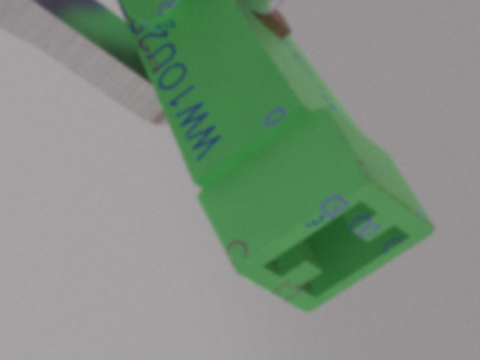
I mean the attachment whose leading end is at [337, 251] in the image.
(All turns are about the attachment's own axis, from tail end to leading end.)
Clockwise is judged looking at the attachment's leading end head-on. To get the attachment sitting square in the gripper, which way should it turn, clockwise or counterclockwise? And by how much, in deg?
Counterclockwise, 16°

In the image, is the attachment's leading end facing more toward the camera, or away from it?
Toward

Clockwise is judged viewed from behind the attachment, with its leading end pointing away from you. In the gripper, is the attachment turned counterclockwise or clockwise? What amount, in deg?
Counterclockwise, 16°

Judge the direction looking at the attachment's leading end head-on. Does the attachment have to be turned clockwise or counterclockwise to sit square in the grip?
Counterclockwise
